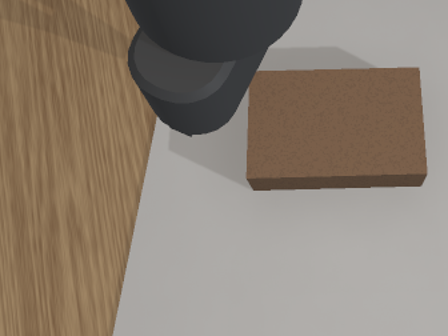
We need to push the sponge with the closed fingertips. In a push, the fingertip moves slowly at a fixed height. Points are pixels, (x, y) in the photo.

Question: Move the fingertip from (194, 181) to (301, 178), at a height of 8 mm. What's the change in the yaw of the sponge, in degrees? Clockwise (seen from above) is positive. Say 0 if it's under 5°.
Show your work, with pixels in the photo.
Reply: In the photo, it goes mostly right.
The center of mass is at (336, 129).
The push's line passes below the center of mass.
Pushing right, below the center of mass, turns it counterclockwise.
Answer: -17
